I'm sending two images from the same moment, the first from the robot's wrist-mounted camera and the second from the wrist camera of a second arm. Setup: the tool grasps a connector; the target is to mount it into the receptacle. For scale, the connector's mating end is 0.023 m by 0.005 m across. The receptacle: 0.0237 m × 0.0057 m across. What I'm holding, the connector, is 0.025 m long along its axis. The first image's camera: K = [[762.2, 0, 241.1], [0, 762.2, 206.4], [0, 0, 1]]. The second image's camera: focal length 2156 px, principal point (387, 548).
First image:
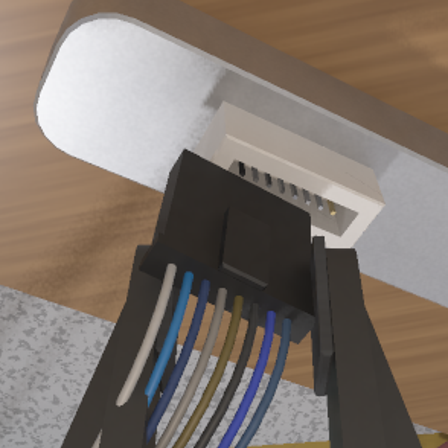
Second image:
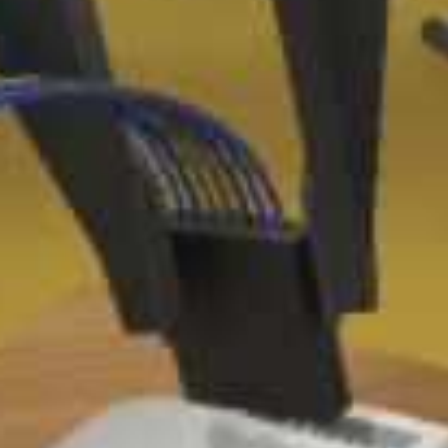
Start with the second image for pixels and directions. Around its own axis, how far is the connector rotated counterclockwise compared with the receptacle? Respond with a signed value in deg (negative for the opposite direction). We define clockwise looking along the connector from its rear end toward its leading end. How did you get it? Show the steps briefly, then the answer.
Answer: Across its leading end, its midline runs from (197, 394) to (342, 417)
Matched to the receptacle, that would run from (196, 395) to (343, 416)
So it's rolled about 1° clockwise
Answer: -1
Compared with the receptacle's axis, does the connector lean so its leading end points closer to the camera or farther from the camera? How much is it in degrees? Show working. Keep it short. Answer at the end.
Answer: Leading end at (268, 405)
20 mm back along its center line: (234, 263)
If it were straight, that would be at (252, 264)
The difference has a component of 3.8 px farther from the camera
At about 3.73 px/mm, that's 3.8 / 3.73 = 1.0 mm
Its rear end leans asin(1.0 / 20) = 3° that way, so its leading end points closer to the camera
Answer: Closer, 3°
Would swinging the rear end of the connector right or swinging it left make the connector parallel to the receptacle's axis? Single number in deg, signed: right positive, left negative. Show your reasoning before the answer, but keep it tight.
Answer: Leading end at (268, 405)
20 mm back along its center line: (234, 263)
If it were straight, that would be at (252, 264)
The difference has a component of 17.3 px left
At about 8.23 px/mm, that's 17.3 / 8.23 = 2.1 mm
Its rear end leans asin(2.1 / 20) = 6° that way, so its leading end points right
Answer: 6
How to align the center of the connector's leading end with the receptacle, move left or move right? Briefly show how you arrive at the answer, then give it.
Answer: Leading end at (268, 405), receptacle at (331, 425)
Gap along the axis ≈ 1.4 mm
Pushed straight in, it lands at (269, 415)
Its miss has a component of 60.5 px left
Scale that way ≈ 7.92 px/mm
Offset = 60.5 / 7.92 = 7.6 mm
Answer: Right
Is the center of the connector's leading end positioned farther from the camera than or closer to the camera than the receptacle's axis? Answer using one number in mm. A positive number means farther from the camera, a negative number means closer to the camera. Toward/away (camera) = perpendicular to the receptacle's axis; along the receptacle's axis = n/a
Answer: 4.0
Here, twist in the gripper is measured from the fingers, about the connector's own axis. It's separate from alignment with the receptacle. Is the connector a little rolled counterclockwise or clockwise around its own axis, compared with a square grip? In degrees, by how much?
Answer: Clockwise, 29°
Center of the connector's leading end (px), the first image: (241, 191)
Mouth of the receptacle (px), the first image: (289, 199)
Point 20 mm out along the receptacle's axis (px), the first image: (305, 280)
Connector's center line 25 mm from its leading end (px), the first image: (230, 293)
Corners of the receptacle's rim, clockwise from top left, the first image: (234, 158), (359, 213), (340, 237), (217, 186)
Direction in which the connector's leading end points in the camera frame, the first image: [0.05, -0.56, 0.83]
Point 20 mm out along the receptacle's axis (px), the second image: (317, 283)
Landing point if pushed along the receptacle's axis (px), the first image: (240, 186)
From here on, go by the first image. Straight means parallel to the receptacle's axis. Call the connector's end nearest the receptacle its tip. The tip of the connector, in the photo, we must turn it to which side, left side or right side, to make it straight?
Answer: left
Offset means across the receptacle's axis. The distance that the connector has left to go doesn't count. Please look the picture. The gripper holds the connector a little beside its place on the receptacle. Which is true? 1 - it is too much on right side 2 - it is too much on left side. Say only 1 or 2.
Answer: 2
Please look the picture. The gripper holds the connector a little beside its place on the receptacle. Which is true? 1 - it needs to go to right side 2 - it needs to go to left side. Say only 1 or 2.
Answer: 1
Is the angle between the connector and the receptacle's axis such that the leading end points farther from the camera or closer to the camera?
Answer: Farther
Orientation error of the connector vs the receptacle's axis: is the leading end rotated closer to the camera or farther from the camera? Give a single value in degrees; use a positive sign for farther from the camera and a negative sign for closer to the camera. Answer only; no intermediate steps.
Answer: 3
